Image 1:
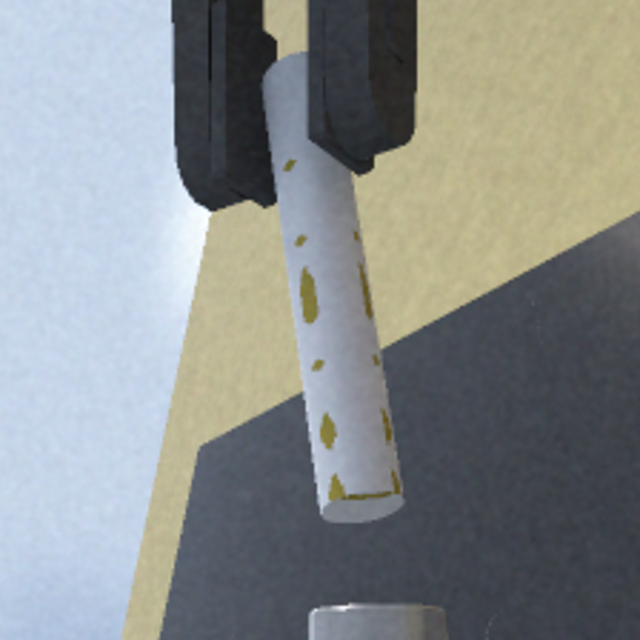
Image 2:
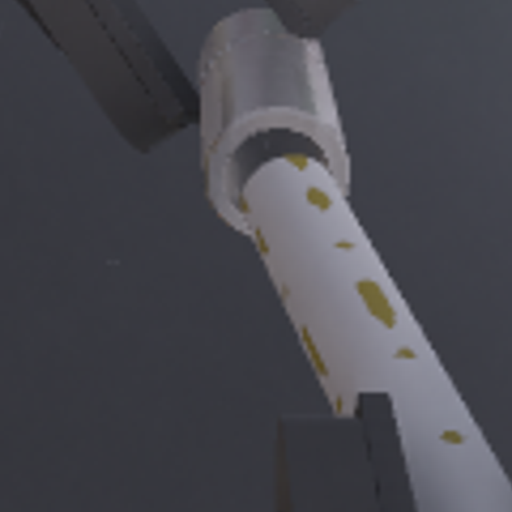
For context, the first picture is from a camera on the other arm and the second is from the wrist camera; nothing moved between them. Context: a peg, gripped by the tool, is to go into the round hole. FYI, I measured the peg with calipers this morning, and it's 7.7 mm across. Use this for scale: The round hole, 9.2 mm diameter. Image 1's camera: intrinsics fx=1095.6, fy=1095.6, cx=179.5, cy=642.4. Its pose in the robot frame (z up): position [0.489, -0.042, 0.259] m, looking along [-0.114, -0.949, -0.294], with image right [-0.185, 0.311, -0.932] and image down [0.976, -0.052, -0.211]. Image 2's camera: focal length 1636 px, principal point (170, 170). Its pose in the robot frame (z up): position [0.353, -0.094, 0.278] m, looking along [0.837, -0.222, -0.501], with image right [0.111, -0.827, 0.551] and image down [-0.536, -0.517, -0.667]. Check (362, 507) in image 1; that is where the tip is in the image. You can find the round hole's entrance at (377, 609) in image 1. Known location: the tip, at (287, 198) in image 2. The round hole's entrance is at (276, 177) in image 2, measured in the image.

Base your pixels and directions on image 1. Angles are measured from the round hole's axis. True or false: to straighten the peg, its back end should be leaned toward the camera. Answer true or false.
true
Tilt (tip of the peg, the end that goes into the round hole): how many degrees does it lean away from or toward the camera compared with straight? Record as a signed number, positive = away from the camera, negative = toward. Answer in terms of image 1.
-11.0°
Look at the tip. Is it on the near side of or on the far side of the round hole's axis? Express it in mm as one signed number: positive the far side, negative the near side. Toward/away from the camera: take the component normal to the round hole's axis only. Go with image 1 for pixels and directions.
-1.9
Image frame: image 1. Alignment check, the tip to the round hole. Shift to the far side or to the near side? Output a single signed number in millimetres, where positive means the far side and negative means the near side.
1.9
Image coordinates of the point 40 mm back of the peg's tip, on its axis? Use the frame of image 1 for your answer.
(308, 145)
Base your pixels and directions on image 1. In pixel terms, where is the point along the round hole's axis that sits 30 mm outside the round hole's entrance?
(373, 296)
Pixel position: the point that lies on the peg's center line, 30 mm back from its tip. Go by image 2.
(409, 430)
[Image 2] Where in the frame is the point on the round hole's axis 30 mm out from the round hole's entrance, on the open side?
(302, 351)
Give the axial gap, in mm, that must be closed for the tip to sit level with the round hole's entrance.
9.4 mm
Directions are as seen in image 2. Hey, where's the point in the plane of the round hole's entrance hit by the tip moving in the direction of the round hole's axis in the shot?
(280, 152)
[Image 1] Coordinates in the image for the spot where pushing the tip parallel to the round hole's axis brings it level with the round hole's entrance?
(363, 608)
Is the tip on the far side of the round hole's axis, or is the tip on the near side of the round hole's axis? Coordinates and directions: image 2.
Near side
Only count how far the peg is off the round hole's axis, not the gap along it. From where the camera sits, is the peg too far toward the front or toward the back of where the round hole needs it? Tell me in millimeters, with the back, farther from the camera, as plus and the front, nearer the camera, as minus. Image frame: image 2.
-2.2 mm
